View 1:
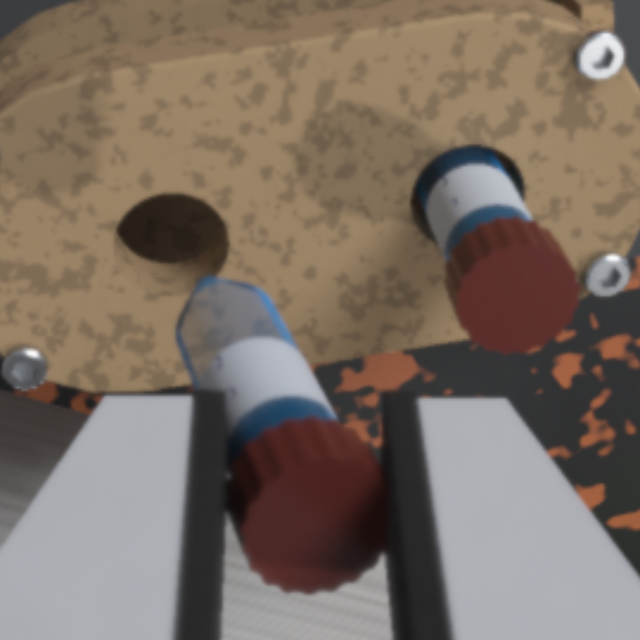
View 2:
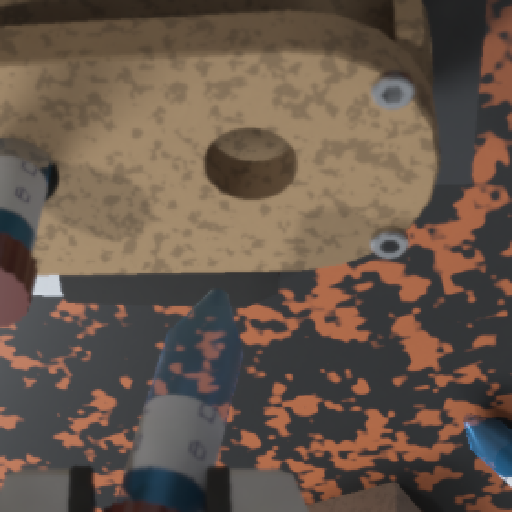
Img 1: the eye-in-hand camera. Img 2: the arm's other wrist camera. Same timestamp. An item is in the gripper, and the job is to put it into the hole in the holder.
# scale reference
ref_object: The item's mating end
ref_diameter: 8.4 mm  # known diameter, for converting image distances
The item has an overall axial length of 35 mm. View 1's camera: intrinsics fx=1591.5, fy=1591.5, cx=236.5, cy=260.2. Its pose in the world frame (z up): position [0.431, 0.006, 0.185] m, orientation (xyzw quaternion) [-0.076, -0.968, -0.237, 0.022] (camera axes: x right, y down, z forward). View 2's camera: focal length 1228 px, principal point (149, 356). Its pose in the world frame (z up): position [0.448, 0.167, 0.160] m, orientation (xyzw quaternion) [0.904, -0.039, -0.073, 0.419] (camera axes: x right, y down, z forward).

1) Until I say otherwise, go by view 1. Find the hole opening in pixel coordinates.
(171, 245)
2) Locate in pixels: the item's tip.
(207, 287)
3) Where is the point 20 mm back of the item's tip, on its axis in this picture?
(264, 407)
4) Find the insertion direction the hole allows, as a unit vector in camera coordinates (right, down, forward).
[-0.08, -0.46, 0.89]
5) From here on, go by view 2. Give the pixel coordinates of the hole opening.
(250, 165)
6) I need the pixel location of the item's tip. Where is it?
(218, 295)
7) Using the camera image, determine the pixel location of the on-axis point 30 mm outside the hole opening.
(236, 365)
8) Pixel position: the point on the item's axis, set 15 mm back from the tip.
(188, 403)
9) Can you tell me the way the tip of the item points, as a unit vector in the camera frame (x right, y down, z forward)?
[0.24, -0.76, 0.60]
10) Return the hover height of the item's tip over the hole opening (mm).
17 mm
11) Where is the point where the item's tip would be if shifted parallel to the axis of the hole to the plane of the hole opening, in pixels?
(227, 191)
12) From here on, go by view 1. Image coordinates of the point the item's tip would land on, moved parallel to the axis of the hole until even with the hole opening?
(196, 202)
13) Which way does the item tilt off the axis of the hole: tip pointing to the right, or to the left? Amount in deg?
left, 8°
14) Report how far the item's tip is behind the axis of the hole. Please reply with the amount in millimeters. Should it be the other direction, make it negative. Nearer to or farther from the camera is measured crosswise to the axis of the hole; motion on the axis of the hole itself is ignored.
-4
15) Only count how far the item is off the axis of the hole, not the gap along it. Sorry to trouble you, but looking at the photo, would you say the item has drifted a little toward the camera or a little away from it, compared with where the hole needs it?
toward
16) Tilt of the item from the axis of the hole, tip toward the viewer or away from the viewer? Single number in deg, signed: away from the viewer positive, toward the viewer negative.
1
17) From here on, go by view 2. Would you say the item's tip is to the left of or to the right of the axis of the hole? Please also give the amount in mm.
left, 2 mm
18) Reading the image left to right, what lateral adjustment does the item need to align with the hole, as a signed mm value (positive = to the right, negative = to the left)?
+2 mm
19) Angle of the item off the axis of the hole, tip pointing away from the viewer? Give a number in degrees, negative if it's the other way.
-2
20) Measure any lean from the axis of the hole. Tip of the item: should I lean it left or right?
Left.
